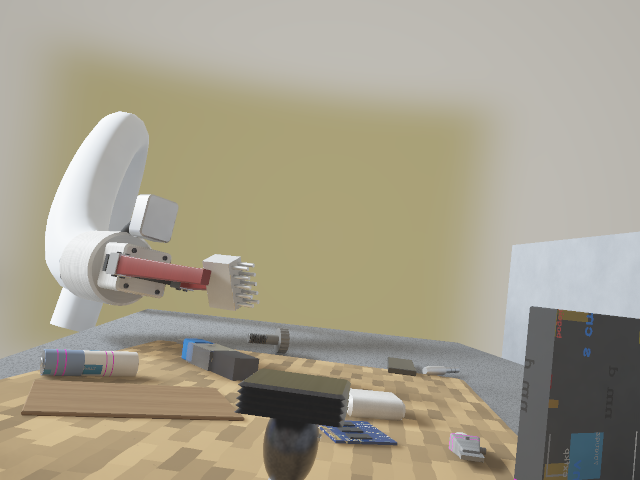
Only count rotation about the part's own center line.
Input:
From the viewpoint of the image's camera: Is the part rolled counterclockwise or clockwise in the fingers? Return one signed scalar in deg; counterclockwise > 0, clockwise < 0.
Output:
31
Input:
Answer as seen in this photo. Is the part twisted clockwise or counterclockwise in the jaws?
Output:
counterclockwise
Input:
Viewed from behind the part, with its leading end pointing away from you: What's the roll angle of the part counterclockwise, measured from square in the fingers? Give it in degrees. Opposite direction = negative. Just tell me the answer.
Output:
-31
